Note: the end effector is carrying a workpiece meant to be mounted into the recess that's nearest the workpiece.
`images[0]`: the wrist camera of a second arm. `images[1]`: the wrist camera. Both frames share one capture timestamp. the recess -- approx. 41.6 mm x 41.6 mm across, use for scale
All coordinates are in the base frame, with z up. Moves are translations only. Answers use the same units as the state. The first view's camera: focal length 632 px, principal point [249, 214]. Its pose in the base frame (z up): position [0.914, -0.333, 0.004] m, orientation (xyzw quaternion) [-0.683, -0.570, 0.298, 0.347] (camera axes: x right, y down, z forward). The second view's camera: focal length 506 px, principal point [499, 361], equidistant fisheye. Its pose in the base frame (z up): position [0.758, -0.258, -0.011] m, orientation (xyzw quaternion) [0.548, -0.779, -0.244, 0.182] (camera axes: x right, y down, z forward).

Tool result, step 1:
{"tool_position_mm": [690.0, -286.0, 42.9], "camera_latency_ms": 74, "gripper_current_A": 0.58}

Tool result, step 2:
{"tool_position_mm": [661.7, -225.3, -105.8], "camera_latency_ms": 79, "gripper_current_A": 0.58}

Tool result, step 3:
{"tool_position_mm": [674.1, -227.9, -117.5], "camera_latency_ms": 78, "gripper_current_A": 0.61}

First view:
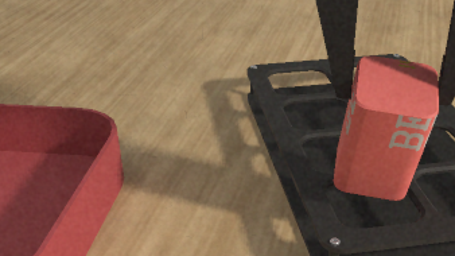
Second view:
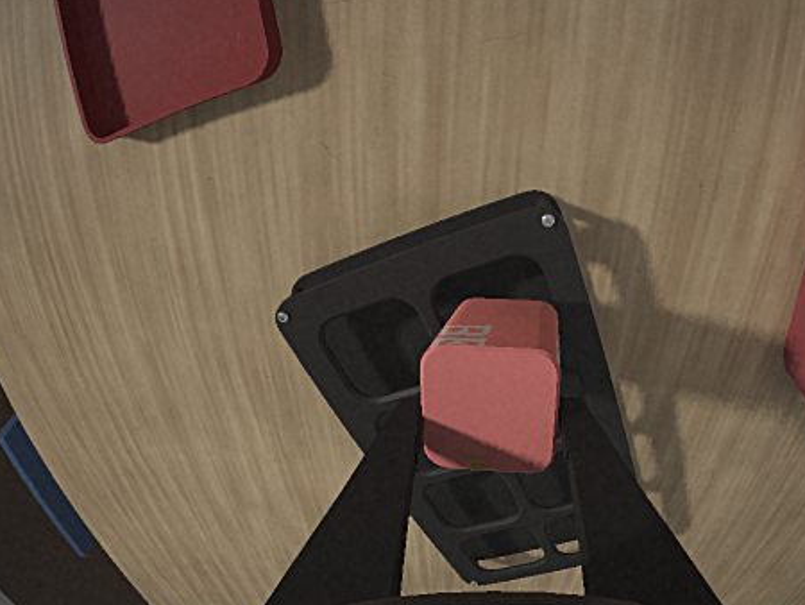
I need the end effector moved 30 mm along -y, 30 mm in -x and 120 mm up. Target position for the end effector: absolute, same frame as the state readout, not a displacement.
[644.1, -257.9, 2.5]

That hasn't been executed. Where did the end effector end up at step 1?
[690.0, -286.0, 42.9]

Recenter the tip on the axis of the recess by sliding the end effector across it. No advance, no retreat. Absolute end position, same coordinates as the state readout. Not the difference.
[679.1, -227.5, -117.5]
